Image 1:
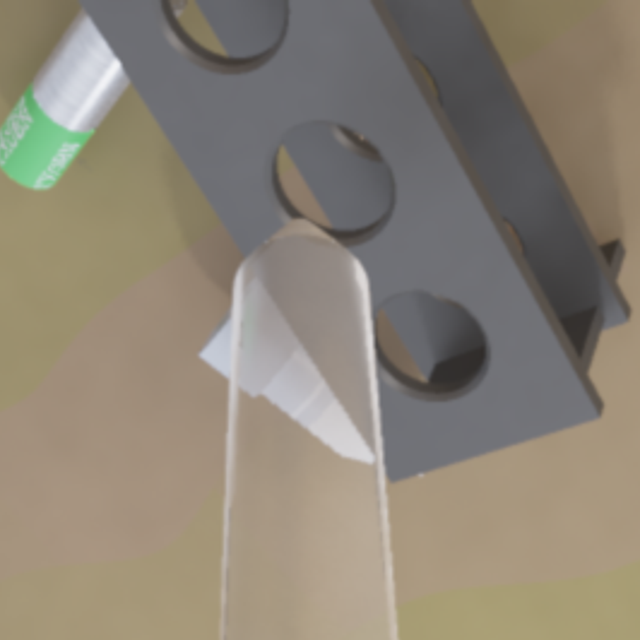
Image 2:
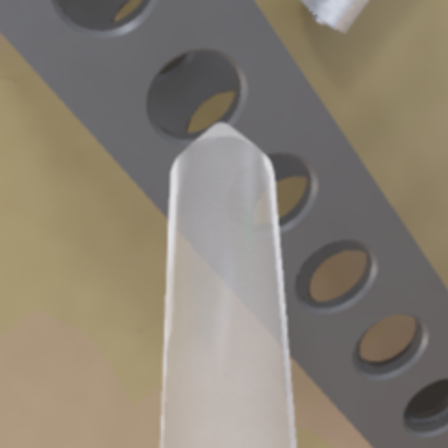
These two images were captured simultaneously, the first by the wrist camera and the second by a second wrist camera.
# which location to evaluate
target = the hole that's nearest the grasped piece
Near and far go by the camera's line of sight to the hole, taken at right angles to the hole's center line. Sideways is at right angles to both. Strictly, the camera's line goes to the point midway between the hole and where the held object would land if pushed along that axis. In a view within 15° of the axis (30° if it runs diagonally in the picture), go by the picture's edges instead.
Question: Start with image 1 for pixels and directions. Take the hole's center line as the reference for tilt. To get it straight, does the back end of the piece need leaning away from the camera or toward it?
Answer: Away from the camera

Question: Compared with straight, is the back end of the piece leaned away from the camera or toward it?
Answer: Toward the camera

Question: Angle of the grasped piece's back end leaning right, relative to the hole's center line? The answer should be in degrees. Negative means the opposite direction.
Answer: 16

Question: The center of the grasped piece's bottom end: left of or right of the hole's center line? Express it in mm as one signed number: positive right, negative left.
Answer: 0.0
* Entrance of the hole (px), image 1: (329, 185)
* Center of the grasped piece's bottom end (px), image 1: (299, 232)
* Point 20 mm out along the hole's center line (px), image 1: (288, 251)
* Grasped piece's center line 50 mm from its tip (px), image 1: (304, 442)
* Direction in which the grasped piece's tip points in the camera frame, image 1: [-0.02, -0.67, 0.74]
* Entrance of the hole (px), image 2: (197, 98)
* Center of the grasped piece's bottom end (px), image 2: (221, 134)
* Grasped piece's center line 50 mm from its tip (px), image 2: (225, 295)
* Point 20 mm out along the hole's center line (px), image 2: (230, 148)
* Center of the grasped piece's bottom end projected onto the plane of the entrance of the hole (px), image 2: (197, 98)
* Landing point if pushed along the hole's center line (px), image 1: (329, 186)

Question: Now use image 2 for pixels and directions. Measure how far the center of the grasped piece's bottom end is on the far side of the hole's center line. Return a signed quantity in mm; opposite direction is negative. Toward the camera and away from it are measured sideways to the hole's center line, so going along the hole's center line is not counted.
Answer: 0.0
